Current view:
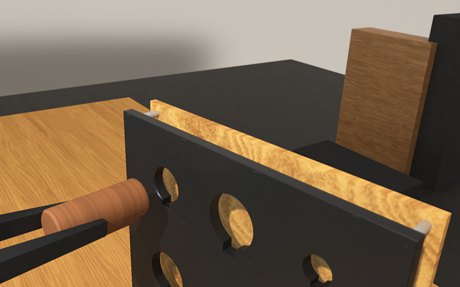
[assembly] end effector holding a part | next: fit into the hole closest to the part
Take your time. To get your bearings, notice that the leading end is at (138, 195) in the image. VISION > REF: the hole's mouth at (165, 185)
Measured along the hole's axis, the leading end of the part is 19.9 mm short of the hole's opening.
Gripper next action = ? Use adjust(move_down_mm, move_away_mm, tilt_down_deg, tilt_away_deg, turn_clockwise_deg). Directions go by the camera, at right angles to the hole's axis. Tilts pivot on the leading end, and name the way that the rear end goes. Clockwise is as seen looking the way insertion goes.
adjust(0.1, 0.1, 0, 0, 0)
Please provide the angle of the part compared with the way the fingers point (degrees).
5°
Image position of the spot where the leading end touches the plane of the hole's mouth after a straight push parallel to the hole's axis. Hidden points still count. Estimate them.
(165, 185)
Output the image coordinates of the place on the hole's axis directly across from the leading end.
(138, 195)
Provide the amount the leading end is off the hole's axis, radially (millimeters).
0 mm
